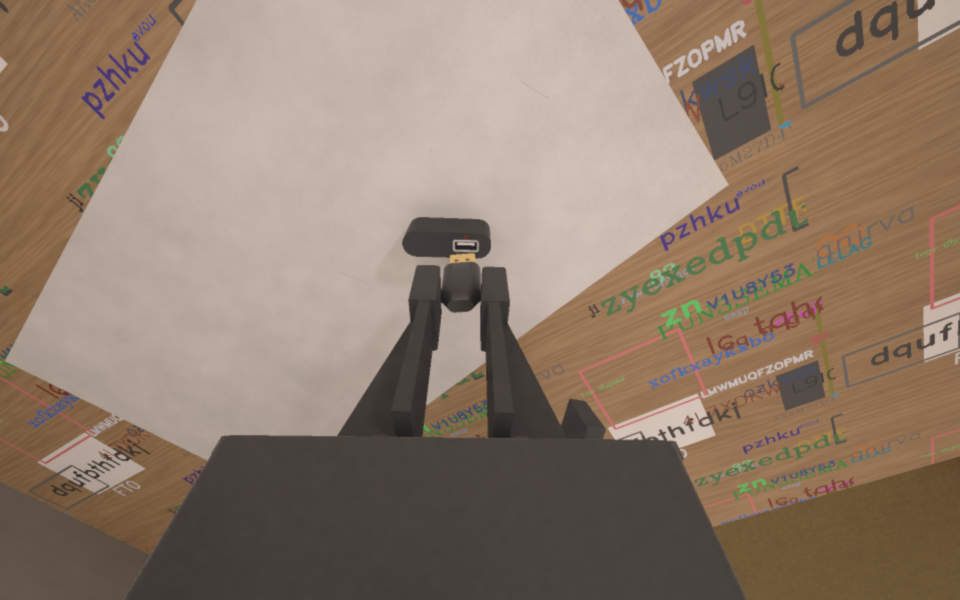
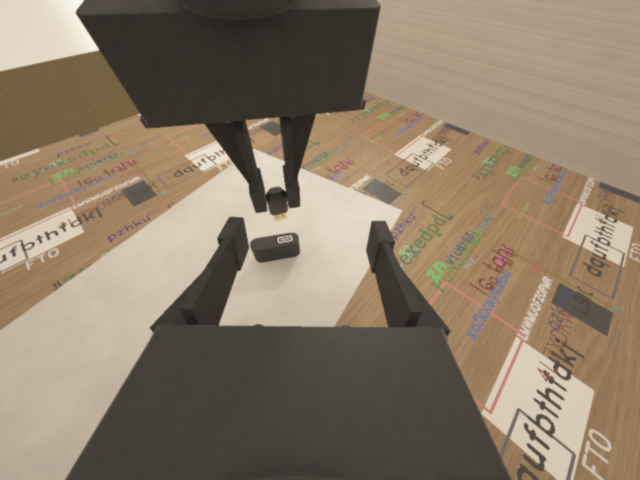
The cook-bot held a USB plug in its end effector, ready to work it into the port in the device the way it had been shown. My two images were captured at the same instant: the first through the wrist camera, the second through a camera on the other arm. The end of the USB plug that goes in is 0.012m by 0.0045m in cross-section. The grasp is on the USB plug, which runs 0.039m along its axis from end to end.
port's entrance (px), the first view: (465, 245)
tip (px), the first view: (462, 257)
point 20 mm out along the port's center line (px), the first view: (464, 260)
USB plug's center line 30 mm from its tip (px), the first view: (461, 293)
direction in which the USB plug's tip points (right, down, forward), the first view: [-0.01, -0.60, 0.80]
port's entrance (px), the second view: (284, 239)
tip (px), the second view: (280, 218)
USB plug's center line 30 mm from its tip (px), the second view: (276, 197)
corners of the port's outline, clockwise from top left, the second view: (278, 238), (290, 236), (291, 240), (279, 242)
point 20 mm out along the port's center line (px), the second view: (282, 226)
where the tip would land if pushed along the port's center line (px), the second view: (283, 235)
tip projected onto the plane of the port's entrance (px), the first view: (464, 237)
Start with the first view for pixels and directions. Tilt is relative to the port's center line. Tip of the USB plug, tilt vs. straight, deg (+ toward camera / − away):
6°
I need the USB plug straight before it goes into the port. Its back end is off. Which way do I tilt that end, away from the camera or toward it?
Toward the camera.
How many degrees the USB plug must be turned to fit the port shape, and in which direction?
7° clockwise
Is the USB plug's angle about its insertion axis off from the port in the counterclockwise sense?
Yes.
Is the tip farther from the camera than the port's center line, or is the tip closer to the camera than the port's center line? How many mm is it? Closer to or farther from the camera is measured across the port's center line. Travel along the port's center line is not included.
closer, 5 mm
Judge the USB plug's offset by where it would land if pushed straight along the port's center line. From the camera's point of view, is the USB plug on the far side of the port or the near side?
The near side
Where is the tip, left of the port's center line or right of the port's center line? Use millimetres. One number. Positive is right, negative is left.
-1
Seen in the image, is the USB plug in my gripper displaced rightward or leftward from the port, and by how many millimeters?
Leftward, 1 mm
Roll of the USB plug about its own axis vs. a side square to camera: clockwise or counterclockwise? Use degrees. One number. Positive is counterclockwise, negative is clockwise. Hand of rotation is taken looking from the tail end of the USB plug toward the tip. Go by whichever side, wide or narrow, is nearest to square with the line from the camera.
+9
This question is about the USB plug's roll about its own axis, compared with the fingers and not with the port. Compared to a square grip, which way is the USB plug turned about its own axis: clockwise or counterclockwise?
counterclockwise
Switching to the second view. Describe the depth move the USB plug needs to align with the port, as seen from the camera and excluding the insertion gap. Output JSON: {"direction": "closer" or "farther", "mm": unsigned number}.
{"direction": "closer", "mm": 5}
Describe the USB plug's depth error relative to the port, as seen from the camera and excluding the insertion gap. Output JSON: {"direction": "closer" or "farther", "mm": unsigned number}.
{"direction": "farther", "mm": 5}
